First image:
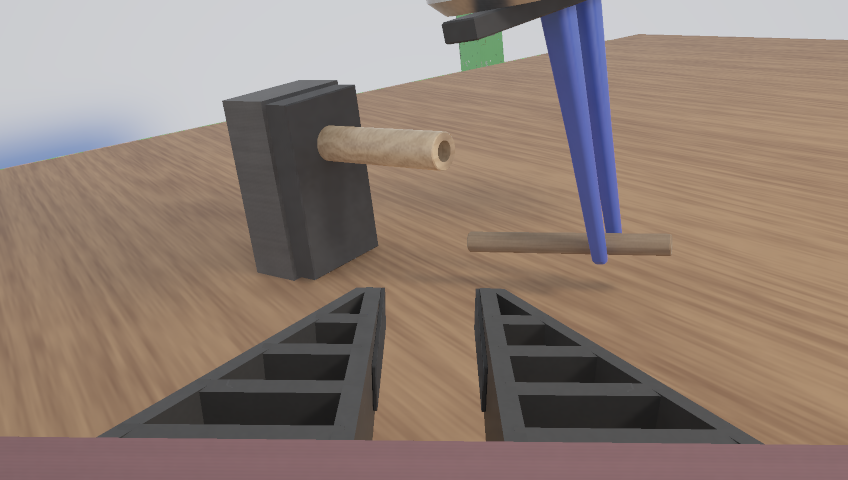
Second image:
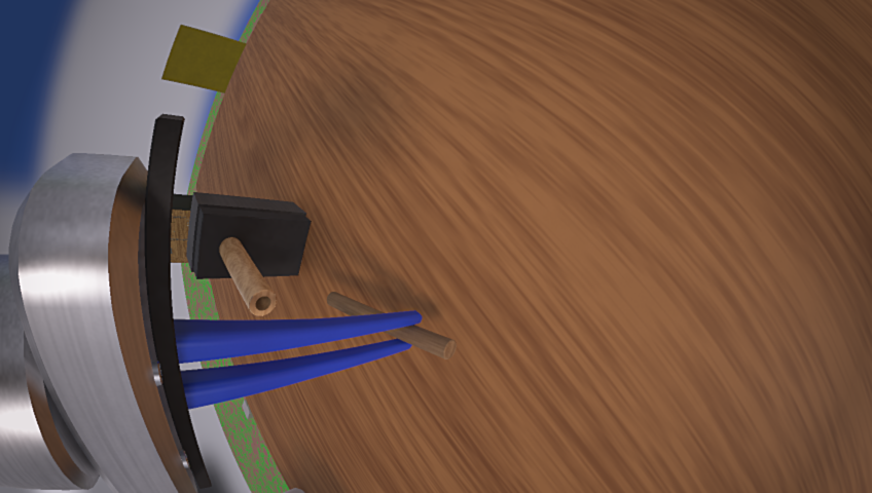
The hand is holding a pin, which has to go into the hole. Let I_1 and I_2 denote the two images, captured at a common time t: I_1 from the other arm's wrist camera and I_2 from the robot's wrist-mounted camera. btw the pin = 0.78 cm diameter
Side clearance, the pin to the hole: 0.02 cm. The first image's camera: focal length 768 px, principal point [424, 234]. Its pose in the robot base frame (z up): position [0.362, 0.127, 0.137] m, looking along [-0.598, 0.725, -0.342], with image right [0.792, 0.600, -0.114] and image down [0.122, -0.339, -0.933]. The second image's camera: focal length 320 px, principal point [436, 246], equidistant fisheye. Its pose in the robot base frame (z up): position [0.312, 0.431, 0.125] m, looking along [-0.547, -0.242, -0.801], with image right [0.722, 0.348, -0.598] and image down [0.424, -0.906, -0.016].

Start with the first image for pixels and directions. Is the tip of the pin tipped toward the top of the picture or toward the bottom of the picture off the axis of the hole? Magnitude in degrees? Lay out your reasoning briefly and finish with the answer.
Tip at [469, 241]
50 mm back along its center line: [601, 243]
If it were straight, that would be at [589, 260]
The difference has a component of 15.9 px toward the top of the picture
At about 2.83 px/mm, that's 15.9 / 2.83 = 5.6 mm
Its back end leans asin(5.6 / 50) = 6° that way, so its tip points toward the bottom of the picture
Final answer: Down, 6°
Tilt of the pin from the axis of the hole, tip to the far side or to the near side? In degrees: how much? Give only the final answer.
Near side, 15°
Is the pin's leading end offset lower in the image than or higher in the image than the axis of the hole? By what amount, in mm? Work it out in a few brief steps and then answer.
Tip at [469, 241], hole at [444, 151]
Gap along the axis ≈ 5.4 mm
Pushed straight in, it lands at [458, 239]
Its miss has a component of 86.5 px toward the bottom of the picture
Scale that way ≈ 2.64 px/mm
Offset = 86.5 / 2.64 = 32.8 mm
Final answer: Lower, 32.8 mm
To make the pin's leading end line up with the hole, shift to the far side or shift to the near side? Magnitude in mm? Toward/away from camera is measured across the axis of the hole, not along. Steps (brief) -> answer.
The first image: tip at [469, 241], hole at [444, 151]
The second image: tip at [332, 298], hole at [263, 303]
Let g be the gap along the axis, d the offset away from the first image's camera, and s the offset downward in the first image
s ≈ 32.8 mm
In the first image it looks 12.3 mm out along the axis: 0.81 g + 0.59 d - 0.04 s = 12.3
In the second image it looks 17.5 mm out along the axis: 0.65 g - 0.42 d + 0.63 s = 17.5
Solving: g = 5.3 mm, d = 15.8 mm
Final answer: Near side, 15.8 mm
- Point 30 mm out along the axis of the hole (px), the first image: [514, 156]
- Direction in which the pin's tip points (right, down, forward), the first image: [-0.93, -0.01, 0.37]
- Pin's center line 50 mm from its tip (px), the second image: [402, 330]
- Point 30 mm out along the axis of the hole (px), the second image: [290, 344]
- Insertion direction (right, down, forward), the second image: [-0.72, -0.42, 0.55]
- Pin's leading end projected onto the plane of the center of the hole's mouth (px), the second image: [327, 293]
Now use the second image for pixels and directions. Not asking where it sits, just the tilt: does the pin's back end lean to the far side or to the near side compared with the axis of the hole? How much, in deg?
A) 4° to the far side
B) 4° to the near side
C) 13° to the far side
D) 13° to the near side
D
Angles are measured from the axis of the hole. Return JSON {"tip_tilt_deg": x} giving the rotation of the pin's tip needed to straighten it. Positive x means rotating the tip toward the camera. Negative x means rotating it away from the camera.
{"tip_tilt_deg": 13}
